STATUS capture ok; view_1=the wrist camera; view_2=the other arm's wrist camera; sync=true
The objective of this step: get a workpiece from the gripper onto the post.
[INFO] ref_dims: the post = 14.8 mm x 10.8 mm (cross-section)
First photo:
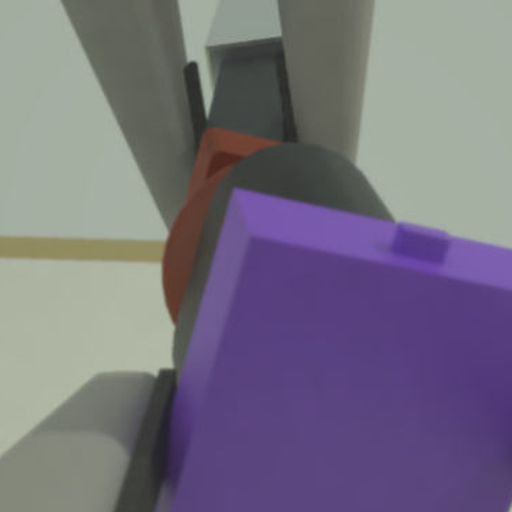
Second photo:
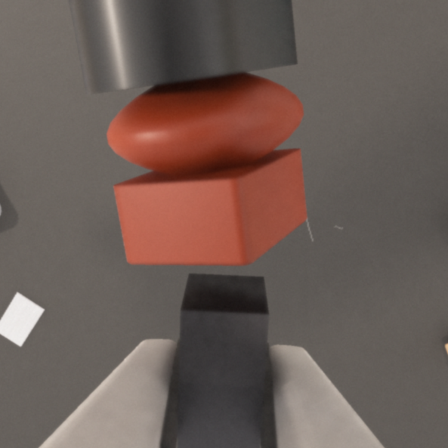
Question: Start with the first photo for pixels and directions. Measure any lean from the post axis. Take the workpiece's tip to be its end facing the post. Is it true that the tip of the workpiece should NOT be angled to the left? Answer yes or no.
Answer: yes

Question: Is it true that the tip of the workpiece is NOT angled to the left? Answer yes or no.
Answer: no

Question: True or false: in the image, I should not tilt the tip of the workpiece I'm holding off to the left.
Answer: True

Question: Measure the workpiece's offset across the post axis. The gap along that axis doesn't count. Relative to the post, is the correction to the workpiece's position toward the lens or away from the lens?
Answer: Away from the lens

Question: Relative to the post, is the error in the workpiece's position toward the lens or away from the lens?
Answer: Toward the lens

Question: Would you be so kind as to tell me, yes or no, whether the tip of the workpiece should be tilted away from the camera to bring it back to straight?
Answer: No

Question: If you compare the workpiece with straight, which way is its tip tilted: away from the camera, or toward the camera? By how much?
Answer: Away from the camera, 2 degrees

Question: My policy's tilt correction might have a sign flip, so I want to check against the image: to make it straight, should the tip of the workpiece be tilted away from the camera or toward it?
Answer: The tip should be tilted toward the camera.

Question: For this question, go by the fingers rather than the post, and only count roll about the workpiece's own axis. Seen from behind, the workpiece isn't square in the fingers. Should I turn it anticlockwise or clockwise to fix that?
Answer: anticlockwise

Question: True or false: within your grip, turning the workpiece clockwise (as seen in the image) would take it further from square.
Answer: True

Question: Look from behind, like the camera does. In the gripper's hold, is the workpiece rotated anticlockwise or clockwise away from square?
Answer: It's rotated clockwise by 16 degrees.

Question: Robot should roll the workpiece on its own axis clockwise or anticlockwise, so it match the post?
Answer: anticlockwise
